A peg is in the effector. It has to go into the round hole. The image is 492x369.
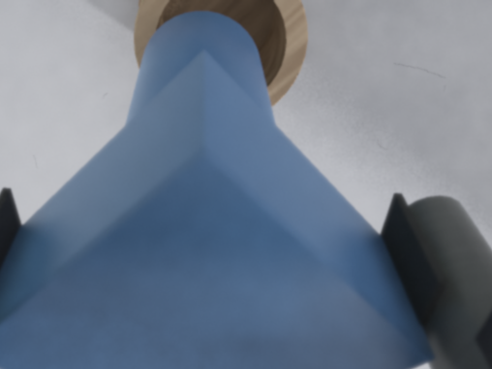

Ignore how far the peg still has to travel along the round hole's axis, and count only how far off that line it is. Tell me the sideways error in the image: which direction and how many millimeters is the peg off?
Left, 5.3 mm

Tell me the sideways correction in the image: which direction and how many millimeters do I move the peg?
Right, 5.3 mm

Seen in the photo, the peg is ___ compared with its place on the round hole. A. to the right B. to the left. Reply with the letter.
B

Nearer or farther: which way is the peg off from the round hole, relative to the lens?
Farther

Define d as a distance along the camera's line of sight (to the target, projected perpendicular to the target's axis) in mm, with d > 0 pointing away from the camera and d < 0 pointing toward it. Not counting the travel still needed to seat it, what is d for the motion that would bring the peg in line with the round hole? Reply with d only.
-3.9
